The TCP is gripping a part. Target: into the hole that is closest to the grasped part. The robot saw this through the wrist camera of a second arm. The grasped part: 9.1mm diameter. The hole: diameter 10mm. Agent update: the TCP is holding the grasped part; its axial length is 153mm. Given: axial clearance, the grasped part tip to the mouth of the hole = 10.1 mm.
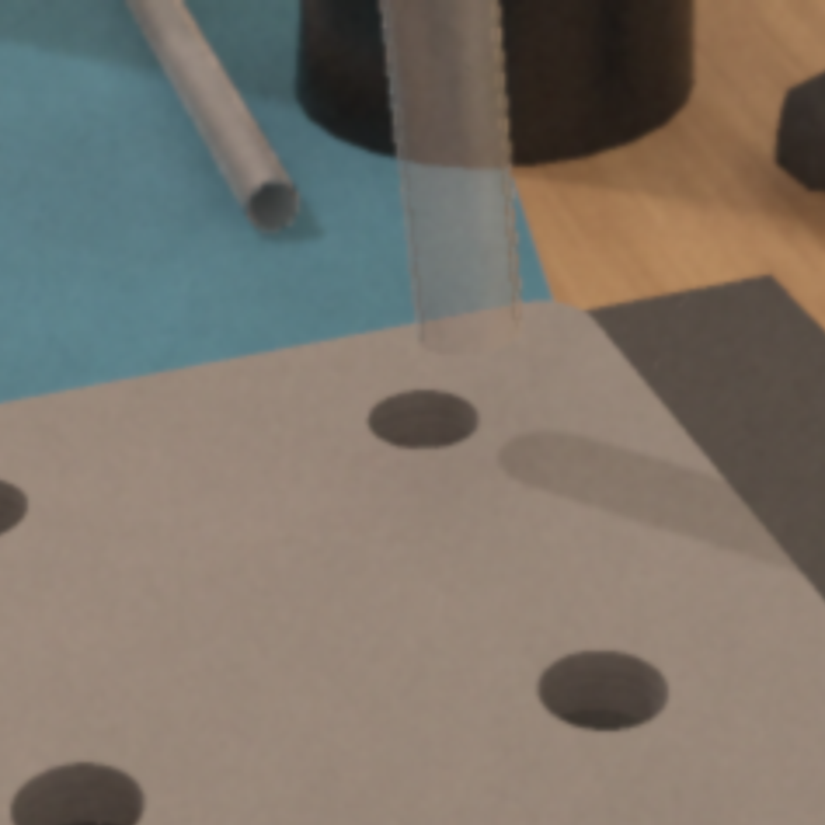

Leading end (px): (469, 331)
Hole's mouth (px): (423, 419)
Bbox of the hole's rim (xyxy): [367, 390, 479, 449]
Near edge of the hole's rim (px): (422, 449)
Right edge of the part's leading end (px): (523, 325)
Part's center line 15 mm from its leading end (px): (454, 163)
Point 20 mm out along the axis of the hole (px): (424, 213)
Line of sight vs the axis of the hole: 58°
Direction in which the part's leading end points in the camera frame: [0.15, 0.79, 0.59]
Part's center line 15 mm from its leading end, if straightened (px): (473, 167)
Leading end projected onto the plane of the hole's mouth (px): (467, 432)
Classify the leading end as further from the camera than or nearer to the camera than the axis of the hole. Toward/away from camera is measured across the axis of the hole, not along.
Nearer
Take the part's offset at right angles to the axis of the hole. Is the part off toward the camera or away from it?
toward
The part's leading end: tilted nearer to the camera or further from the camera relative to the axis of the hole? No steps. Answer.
Nearer
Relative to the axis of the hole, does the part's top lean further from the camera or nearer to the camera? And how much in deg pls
4° further
